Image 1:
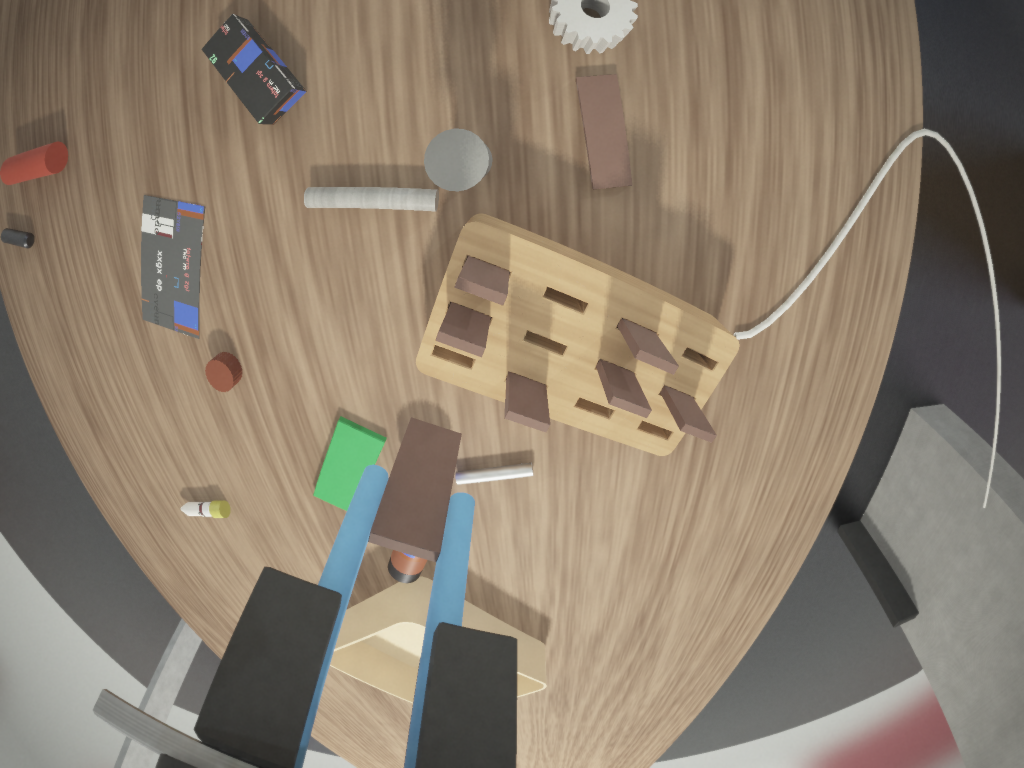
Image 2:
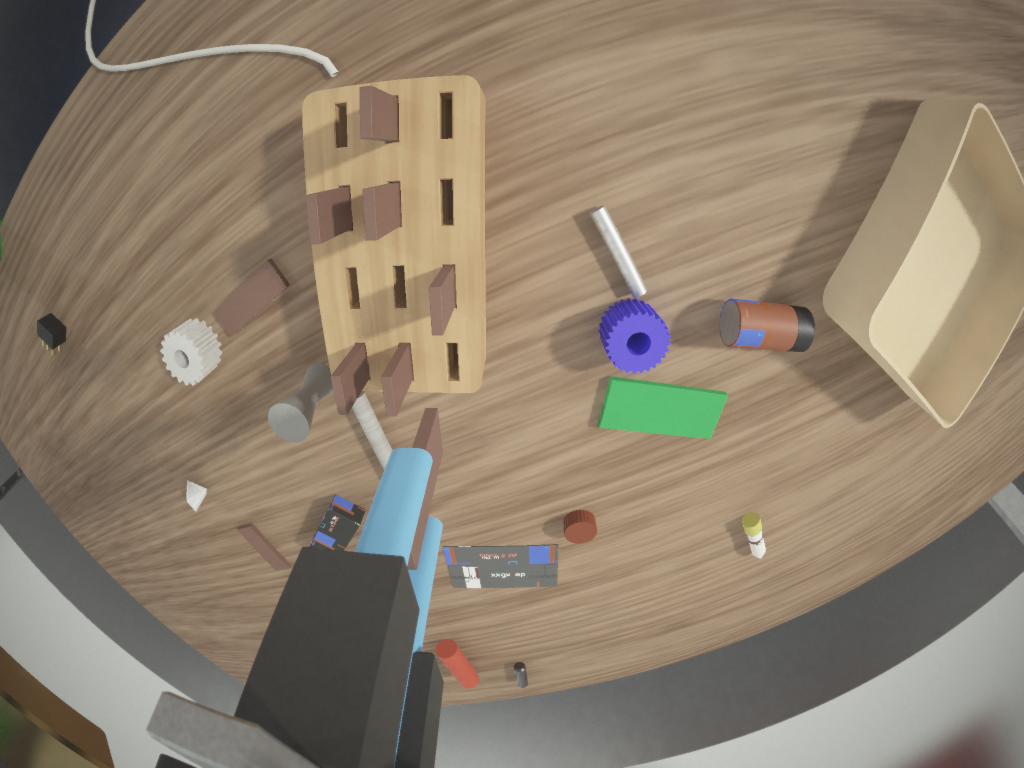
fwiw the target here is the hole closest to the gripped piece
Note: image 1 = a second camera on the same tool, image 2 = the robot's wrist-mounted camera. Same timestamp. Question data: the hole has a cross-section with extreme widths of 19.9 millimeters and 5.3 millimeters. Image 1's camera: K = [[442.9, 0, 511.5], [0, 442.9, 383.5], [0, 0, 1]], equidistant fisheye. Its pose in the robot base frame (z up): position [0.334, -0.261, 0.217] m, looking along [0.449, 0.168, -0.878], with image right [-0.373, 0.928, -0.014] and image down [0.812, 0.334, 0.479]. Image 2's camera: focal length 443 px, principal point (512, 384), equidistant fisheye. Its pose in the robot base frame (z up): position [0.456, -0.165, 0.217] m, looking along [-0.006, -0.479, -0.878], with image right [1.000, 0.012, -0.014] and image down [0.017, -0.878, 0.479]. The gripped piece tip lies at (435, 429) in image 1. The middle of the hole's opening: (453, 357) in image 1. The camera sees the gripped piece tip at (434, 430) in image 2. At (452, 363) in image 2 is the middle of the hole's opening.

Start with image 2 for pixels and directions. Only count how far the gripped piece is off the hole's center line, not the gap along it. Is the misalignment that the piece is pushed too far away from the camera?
No

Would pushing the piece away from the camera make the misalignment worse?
No

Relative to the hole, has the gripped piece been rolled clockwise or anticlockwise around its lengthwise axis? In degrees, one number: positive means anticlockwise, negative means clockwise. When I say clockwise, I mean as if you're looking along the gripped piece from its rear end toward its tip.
1
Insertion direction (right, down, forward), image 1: [0.01, -0.48, 0.88]
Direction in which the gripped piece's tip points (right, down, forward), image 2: [0.01, -0.48, 0.88]
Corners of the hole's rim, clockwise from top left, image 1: (434, 345), (474, 359), (471, 368), (431, 354)
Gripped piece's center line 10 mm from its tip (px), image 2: (429, 446)
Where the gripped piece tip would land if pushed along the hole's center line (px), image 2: (454, 360)
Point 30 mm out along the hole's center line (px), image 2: (442, 394)
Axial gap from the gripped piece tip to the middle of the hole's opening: 57.6 mm
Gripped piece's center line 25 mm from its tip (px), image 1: (422, 475)
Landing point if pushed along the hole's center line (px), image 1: (455, 360)
